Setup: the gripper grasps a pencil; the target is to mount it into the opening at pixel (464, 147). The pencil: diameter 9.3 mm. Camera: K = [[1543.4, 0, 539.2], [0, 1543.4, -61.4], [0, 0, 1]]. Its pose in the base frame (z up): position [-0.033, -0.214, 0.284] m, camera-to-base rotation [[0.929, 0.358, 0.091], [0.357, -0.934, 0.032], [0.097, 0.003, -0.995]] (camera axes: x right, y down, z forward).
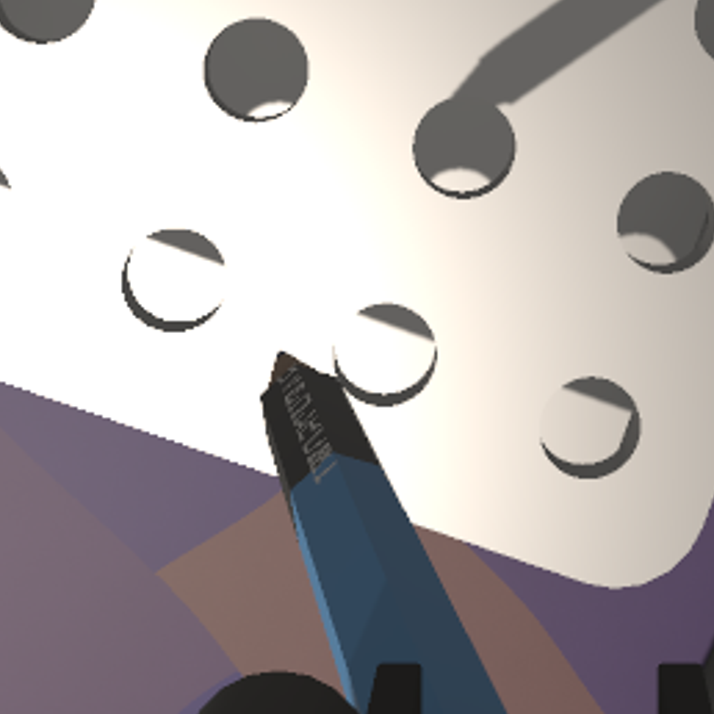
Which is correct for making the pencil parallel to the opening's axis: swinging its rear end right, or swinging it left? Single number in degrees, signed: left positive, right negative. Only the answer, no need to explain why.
10
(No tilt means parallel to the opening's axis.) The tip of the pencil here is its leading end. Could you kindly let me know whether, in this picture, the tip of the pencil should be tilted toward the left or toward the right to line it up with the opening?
The tip should be tilted toward the right.
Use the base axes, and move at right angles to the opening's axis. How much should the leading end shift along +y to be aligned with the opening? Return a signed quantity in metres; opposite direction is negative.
0.0236
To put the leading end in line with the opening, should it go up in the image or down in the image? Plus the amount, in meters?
Up, 0.0162 m
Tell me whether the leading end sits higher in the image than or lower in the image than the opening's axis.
Lower
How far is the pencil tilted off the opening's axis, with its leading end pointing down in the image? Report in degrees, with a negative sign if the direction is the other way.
0
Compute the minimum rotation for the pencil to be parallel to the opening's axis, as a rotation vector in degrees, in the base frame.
[3, -9, 0]
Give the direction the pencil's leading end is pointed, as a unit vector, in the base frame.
[-0.16, -0.06, -0.98]
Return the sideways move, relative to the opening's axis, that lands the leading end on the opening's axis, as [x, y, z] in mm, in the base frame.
[16.3, 23.6, 0.0]
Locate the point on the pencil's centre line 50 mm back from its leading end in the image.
(344, 513)
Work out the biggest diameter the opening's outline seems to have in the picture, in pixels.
104 px
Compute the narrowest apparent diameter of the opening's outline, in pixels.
102 px
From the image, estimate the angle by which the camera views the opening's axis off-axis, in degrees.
8°
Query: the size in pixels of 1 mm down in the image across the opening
6.6
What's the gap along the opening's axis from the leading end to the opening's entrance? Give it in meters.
Can't tell exactly when looking along the axis: probably 0.0500 to 0.0750 m. A look from the side would settle it.
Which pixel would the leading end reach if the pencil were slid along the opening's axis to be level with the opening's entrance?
(305, 258)
